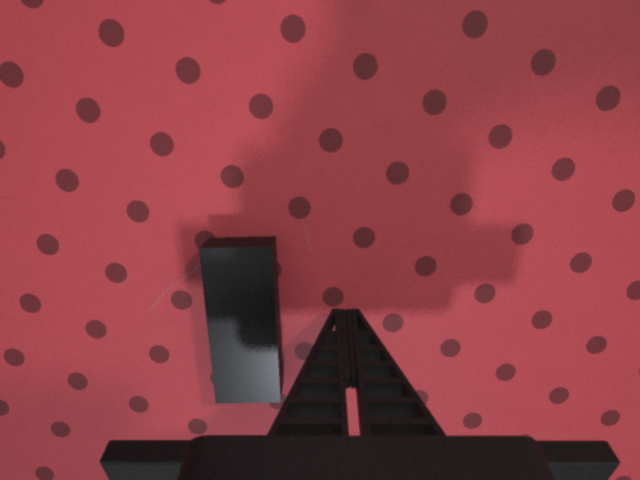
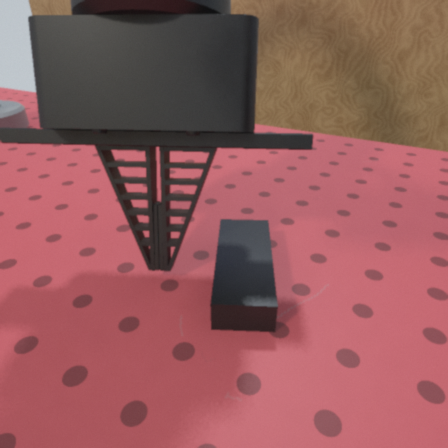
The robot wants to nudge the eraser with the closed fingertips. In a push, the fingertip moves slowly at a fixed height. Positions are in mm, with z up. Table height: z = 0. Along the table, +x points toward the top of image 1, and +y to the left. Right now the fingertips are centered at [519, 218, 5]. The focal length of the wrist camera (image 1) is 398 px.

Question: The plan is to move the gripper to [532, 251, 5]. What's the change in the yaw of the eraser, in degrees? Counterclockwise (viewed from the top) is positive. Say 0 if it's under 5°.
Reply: 28

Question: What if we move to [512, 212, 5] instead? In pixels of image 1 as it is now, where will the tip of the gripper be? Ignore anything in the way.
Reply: [359, 331]

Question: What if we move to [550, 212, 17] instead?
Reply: [366, 241]

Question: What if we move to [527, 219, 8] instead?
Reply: [344, 295]

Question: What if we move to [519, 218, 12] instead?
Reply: [346, 322]
